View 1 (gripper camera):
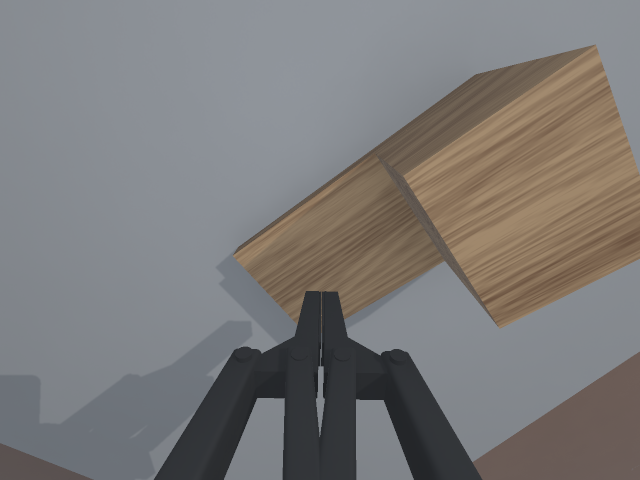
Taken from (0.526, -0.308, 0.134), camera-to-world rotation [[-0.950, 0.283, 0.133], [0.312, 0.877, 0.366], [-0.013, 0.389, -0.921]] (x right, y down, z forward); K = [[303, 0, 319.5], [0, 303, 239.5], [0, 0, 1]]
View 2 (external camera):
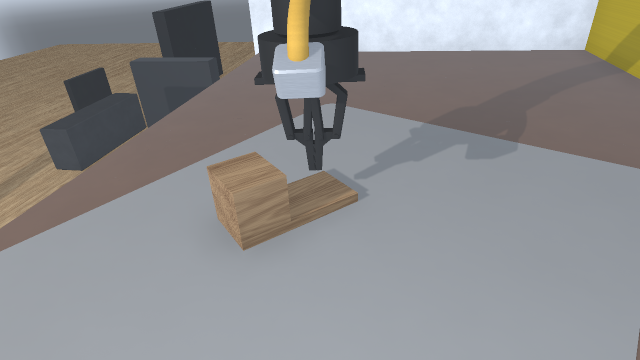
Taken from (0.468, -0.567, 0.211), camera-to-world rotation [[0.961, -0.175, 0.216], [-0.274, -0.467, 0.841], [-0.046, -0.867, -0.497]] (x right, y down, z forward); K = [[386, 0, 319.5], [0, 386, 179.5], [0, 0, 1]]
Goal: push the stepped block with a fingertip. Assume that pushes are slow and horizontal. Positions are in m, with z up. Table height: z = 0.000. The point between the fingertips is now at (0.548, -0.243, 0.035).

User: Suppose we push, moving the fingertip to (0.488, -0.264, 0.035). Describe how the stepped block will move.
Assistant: It slides along with almost no turn.

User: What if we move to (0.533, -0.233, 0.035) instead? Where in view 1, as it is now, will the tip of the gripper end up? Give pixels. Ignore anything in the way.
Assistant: (364, 313)
